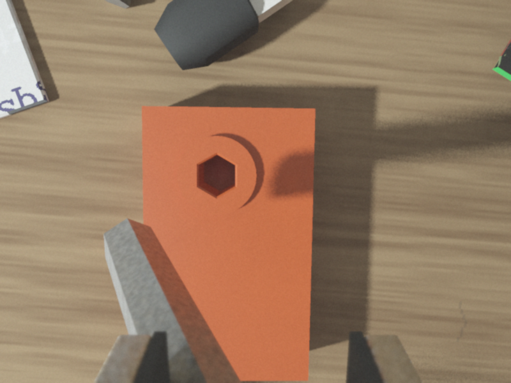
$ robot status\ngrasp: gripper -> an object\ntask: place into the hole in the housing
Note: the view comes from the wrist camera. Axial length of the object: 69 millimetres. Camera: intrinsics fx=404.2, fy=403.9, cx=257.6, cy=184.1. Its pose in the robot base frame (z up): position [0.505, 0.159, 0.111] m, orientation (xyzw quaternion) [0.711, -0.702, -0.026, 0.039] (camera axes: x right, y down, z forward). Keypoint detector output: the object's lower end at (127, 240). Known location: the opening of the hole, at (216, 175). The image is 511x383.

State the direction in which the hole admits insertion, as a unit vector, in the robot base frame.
[0.00, 0.00, -1.00]

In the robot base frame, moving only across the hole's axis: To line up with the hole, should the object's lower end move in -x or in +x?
+x

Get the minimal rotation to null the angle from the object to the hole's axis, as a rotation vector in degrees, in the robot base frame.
[-27, 14, 0]

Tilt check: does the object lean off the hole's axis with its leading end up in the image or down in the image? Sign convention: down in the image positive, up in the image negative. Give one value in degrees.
-14

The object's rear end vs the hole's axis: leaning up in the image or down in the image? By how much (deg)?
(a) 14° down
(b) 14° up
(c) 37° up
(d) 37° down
a

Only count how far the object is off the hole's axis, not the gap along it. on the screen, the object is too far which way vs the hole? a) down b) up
a

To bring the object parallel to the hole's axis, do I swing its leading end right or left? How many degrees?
right, 26°

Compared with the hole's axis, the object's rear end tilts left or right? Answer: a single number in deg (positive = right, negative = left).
26

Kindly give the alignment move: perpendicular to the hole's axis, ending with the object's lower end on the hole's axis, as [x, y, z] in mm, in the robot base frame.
[11.1, -15.1, 0.0]

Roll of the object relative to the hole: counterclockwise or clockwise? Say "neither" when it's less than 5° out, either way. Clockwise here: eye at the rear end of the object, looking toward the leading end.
neither

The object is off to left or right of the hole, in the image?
Left

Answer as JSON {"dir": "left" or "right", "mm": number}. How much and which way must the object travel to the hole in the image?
{"dir": "right", "mm": 15.3}
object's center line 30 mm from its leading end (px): (172, 342)
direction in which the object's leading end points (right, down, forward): [-0.46, -0.32, 0.83]

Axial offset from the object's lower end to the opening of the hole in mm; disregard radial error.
Unclear from nearly end-on: about 11 to 22 mm. A look from the side would help.
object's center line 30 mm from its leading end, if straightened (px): (49, 300)
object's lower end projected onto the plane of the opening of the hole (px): (153, 221)
